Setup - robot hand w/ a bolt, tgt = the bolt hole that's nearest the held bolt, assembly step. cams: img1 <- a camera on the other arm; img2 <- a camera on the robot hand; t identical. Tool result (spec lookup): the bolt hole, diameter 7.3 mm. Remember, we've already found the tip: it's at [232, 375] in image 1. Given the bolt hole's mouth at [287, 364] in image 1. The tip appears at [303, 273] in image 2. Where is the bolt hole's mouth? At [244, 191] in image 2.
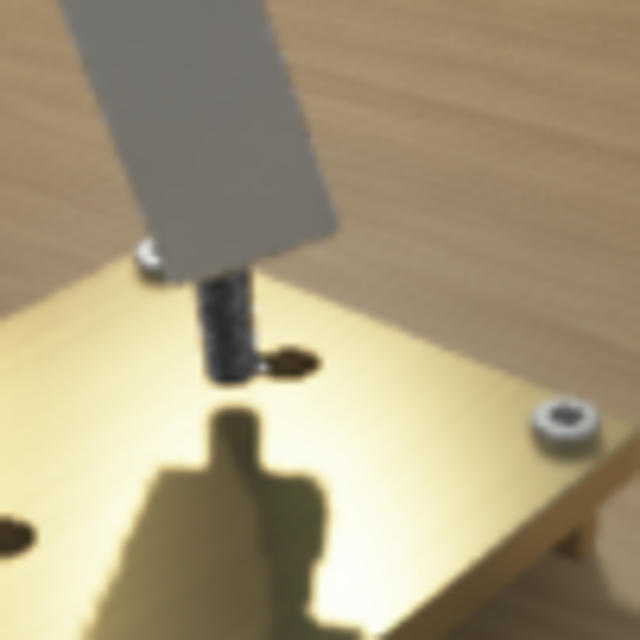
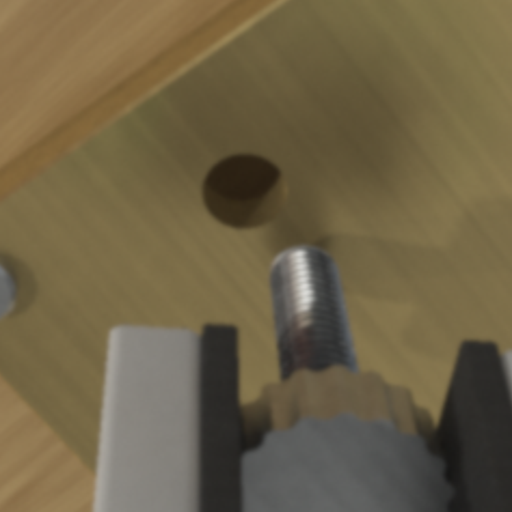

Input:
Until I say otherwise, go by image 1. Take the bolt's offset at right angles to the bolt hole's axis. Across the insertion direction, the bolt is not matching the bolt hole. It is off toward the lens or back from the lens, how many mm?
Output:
Toward the lens, 5.9 mm.
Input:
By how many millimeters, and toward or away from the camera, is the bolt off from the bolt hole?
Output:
5.9 mm toward the camera.
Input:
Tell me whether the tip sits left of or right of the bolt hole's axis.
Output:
left
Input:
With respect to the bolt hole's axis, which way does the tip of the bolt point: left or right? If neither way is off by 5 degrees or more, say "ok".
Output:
ok
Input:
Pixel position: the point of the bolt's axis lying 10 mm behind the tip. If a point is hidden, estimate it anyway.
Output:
[223, 289]
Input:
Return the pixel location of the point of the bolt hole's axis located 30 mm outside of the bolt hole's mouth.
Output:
[274, 98]
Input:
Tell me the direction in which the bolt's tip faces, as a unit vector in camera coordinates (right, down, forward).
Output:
[0.13, 0.93, 0.34]
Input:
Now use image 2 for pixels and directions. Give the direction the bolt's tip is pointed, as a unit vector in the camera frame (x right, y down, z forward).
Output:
[0.07, -0.40, 0.91]
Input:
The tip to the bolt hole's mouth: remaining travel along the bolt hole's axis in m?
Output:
0.0028 m
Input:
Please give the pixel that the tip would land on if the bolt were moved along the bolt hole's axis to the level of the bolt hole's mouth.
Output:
[300, 257]
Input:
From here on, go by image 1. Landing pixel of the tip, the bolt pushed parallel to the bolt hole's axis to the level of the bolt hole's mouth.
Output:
[234, 398]
